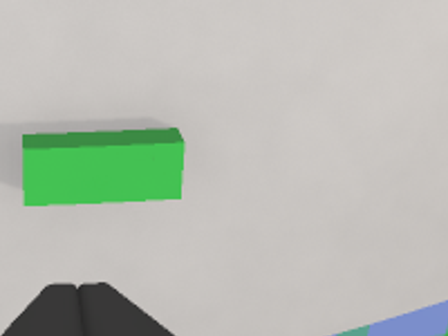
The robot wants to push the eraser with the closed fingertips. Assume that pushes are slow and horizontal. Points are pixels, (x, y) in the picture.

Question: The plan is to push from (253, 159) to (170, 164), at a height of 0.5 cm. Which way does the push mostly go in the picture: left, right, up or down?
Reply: left

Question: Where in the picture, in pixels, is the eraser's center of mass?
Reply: (102, 167)

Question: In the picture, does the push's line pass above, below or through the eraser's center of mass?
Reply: Through it

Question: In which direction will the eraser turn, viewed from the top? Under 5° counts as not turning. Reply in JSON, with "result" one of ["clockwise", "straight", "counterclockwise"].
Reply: {"result": "straight"}
